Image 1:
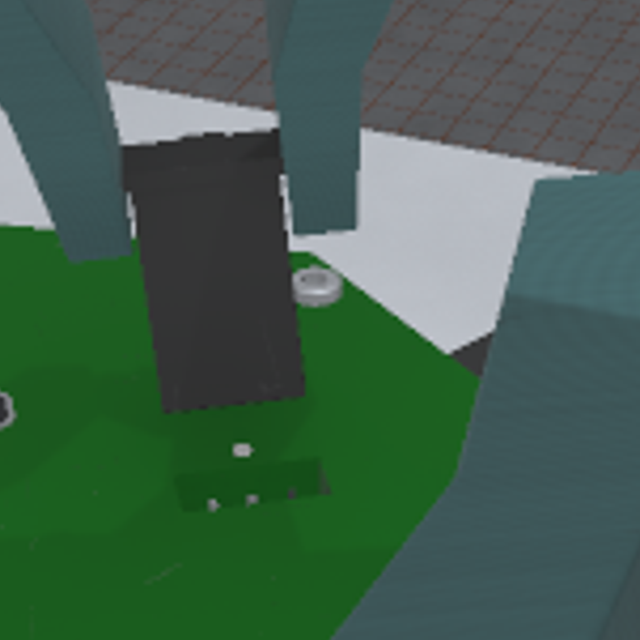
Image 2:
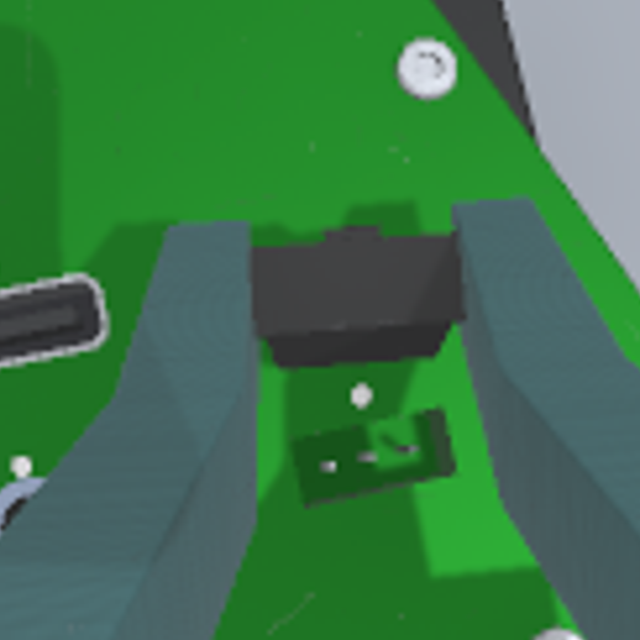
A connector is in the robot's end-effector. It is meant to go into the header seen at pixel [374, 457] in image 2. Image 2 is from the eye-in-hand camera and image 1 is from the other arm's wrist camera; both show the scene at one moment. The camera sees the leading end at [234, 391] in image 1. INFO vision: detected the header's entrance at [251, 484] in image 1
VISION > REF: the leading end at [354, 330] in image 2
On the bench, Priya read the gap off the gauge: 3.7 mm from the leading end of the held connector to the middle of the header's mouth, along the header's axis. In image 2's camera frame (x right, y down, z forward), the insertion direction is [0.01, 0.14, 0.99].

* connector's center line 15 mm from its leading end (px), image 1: [218, 270]
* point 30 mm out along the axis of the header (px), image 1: [244, 239]
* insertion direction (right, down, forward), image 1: [-0.02, 0.87, 0.49]
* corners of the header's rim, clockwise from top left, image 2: [289, 439], [443, 406], [458, 474], [304, 508]
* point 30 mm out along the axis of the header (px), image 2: [415, 455]
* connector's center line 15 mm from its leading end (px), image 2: [355, 308]
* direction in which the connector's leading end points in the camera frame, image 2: [0.10, 0.18, 0.98]
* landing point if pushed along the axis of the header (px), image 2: [350, 333]
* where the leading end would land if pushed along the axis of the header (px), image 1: [235, 419]
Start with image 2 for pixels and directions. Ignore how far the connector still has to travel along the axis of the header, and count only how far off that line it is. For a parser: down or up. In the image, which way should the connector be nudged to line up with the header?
down
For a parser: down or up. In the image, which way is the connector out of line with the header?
up
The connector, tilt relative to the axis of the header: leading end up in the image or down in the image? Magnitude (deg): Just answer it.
3 degrees down
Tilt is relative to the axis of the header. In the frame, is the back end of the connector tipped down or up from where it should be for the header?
up
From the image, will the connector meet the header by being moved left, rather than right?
No
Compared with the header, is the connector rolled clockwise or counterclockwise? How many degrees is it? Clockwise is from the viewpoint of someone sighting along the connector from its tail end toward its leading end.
8 degrees clockwise
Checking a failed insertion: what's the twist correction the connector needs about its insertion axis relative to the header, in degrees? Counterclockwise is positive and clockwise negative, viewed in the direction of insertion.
8°
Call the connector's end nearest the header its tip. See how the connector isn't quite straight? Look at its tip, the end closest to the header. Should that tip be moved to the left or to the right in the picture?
Left
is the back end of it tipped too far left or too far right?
left
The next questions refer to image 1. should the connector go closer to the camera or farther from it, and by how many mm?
closer to the camera, 12.6 mm
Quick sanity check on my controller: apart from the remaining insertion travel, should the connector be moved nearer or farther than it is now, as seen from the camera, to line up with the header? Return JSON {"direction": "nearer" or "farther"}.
{"direction": "nearer"}
